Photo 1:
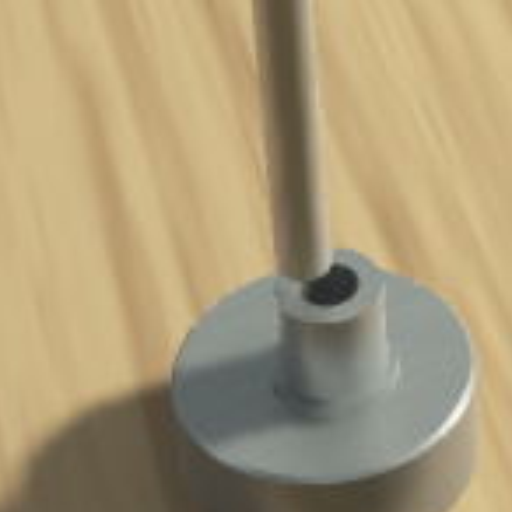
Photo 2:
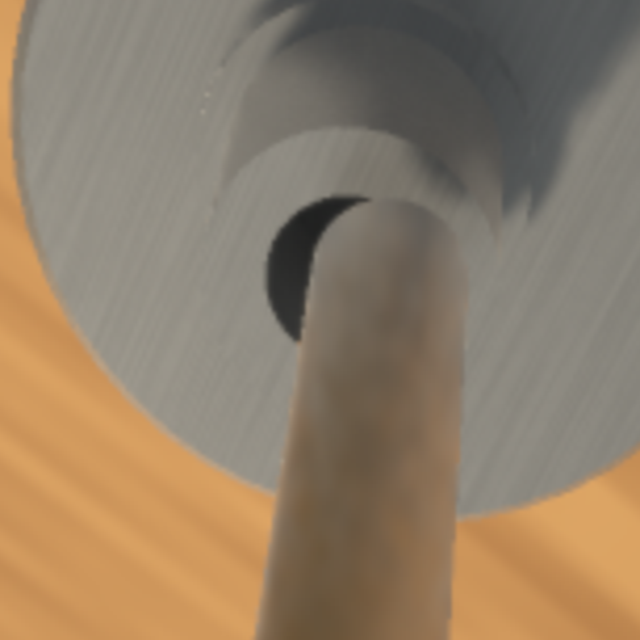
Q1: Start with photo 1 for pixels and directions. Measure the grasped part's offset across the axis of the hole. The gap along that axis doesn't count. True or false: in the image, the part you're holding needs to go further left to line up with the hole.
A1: False
